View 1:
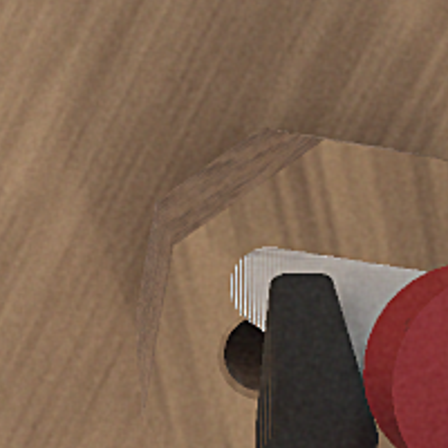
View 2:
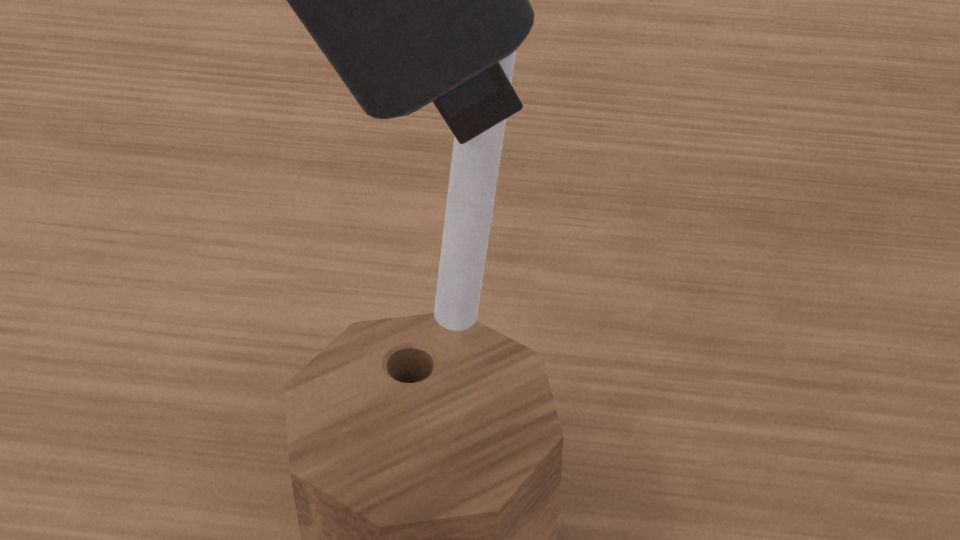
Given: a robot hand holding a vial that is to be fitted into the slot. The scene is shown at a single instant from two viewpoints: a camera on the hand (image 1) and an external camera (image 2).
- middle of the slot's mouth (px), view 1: [264, 355]
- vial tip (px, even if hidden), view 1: [268, 286]
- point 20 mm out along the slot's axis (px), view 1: [283, 387]
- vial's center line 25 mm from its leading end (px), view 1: [296, 297]
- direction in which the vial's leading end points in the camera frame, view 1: [0.00, -0.04, 1.00]
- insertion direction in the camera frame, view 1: [0.00, -0.16, 0.99]
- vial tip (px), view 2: [455, 317]
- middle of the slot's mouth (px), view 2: [409, 362]
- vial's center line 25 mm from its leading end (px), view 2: [464, 249]
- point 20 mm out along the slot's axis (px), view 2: [407, 312]
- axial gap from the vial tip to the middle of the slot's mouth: 12.3 mm
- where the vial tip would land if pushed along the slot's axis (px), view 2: [455, 347]
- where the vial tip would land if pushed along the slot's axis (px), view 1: [257, 273]
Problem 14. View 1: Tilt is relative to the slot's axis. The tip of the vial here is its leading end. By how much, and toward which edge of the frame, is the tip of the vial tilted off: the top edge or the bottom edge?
7° toward the bottom edge
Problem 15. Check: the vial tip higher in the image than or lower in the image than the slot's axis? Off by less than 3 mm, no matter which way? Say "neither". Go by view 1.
higher
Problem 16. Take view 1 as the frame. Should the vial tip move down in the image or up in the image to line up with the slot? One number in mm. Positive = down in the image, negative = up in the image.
+14.2
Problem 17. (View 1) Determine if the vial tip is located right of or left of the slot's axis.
left
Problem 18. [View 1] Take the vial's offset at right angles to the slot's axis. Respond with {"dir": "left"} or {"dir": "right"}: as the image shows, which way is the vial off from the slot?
{"dir": "left"}
